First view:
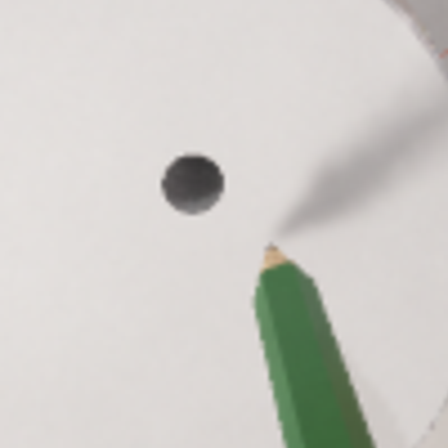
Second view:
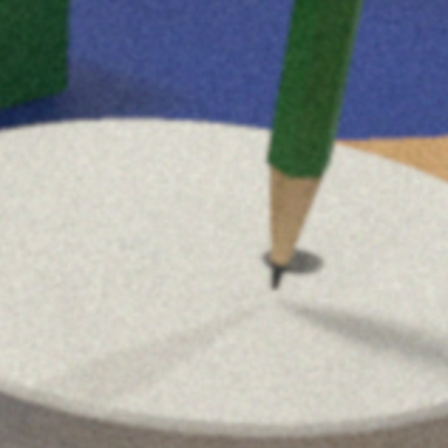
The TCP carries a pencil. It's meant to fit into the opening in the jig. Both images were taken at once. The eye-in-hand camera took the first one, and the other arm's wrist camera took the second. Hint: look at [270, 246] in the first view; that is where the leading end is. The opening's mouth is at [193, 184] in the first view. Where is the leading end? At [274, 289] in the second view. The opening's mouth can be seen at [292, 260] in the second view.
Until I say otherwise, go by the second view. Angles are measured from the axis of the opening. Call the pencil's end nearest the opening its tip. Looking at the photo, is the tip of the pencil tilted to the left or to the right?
To the left.

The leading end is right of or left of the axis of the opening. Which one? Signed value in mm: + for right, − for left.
-2.2

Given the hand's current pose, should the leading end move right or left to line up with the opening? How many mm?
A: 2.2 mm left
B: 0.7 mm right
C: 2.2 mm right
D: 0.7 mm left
C

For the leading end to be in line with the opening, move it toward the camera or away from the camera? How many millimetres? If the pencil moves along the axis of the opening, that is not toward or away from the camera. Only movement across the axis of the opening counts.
Away, 15.3 mm

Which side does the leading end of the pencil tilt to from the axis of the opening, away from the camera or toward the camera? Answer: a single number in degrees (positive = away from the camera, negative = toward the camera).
6

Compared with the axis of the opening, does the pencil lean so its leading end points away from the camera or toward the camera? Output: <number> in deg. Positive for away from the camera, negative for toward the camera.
6
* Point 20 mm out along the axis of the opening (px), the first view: [181, 223]
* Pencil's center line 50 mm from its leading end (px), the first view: [309, 378]
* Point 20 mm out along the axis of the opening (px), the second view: [307, 137]
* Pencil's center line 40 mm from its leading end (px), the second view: [323, 28]
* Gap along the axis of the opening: 2.0 mm
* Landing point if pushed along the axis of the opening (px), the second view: [272, 301]
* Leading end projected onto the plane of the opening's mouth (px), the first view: [270, 241]
